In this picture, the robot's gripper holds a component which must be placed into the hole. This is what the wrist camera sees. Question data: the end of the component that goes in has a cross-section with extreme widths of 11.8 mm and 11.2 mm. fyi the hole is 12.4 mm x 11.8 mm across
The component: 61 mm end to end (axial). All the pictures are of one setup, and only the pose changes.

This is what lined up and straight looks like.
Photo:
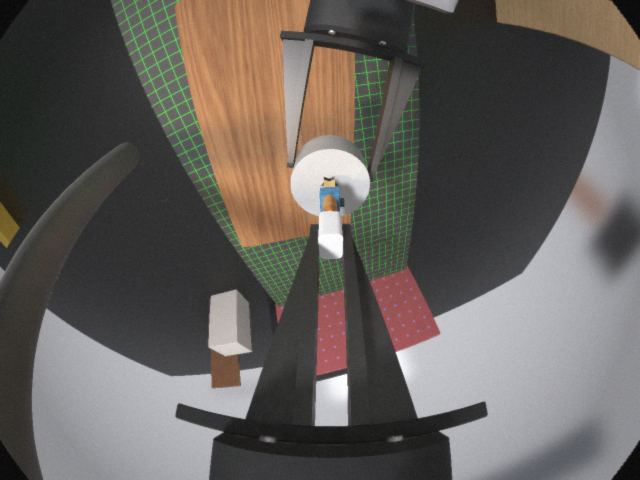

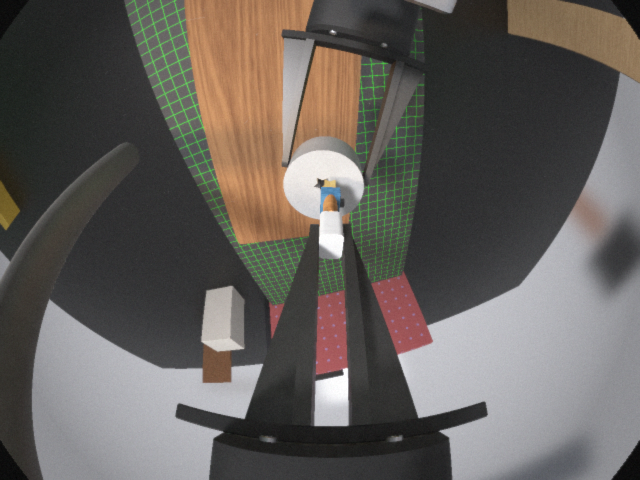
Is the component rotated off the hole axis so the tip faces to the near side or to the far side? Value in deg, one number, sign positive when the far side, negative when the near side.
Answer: 0
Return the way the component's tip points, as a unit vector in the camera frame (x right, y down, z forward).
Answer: [0.02, -0.69, 0.73]

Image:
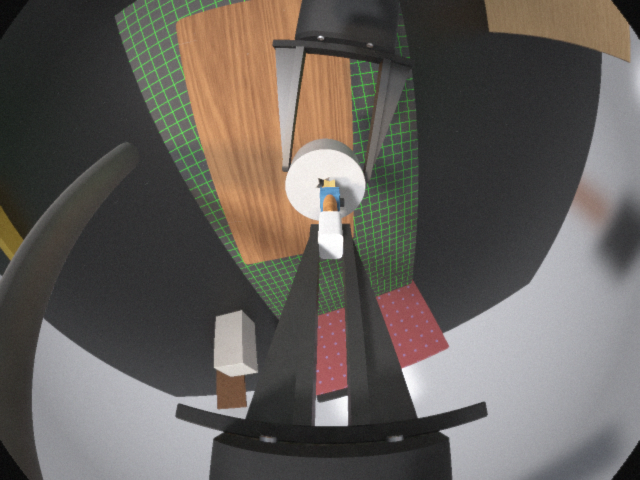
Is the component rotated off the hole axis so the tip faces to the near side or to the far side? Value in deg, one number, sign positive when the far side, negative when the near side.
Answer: -5
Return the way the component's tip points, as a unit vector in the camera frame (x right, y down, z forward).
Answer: [0.02, -0.69, 0.73]

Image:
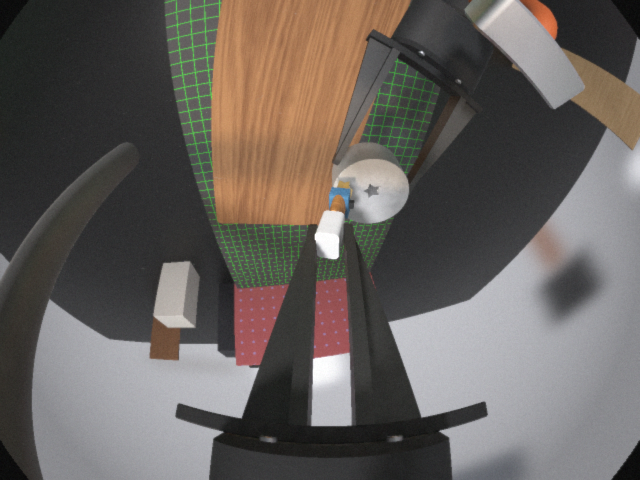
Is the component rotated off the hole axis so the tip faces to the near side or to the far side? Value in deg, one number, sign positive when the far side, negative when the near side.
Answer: 5
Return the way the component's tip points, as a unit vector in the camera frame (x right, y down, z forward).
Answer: [0.22, -0.67, 0.71]

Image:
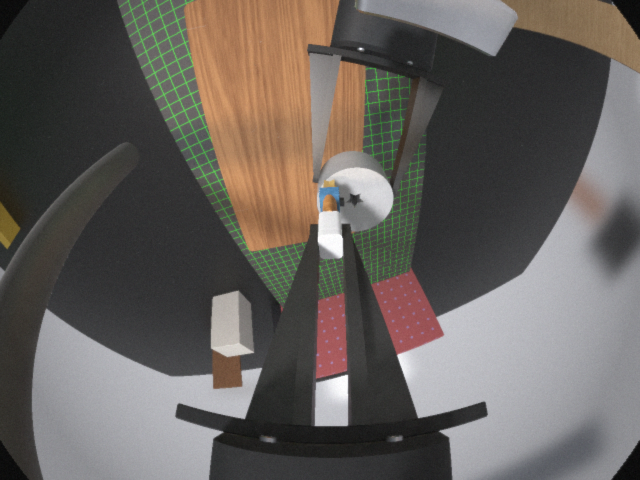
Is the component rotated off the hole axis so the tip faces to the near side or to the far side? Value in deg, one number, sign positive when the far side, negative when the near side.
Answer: 0
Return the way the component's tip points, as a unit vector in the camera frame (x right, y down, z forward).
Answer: [0.02, -0.69, 0.73]

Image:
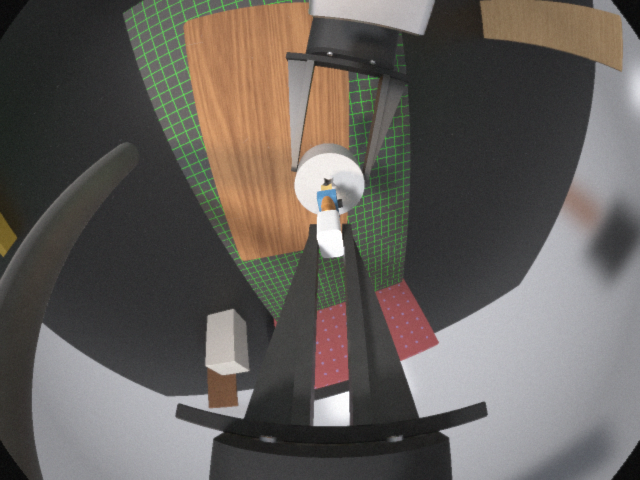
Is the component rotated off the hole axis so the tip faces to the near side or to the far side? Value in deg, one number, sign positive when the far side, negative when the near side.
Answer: 0
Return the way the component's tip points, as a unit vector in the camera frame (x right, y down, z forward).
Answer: [0.00, -0.62, 0.79]
